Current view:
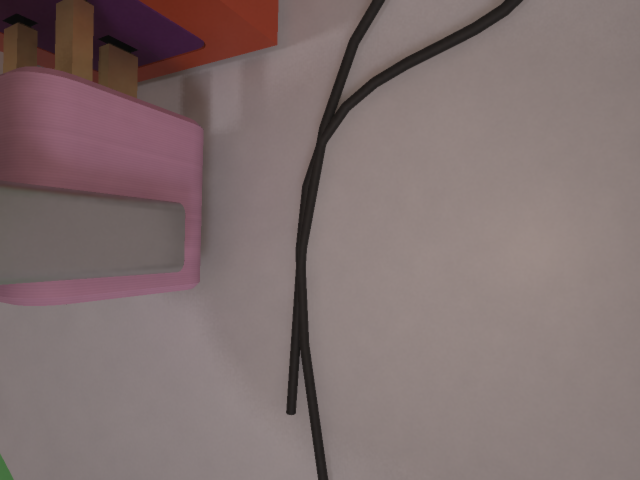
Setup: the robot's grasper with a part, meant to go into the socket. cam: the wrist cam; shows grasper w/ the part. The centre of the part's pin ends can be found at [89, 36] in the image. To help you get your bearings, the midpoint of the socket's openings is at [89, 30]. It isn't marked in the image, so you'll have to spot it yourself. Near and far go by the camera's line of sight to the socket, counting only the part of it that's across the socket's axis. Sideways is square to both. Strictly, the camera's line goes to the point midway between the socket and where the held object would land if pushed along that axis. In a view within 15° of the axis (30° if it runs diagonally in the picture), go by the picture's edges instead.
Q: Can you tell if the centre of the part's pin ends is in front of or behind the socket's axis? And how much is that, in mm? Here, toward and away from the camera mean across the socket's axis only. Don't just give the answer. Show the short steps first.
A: Tip at [89, 36], socket at [89, 30]
Gap along the axis ≈ 1.5 mm
Pushed straight in, it lands at [89, 30]
Its miss has a component of 0.2 px toward the viewer
Scale that way ≈ 1.87 px/mm
Offset = 0.2 / 1.87 = 0.1 mm
So: 0.1 mm in front
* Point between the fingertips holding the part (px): [113, 235]
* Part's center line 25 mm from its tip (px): [87, 141]
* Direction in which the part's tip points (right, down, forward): [0.03, -1.00, -0.01]
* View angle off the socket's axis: 66°
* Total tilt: 0°
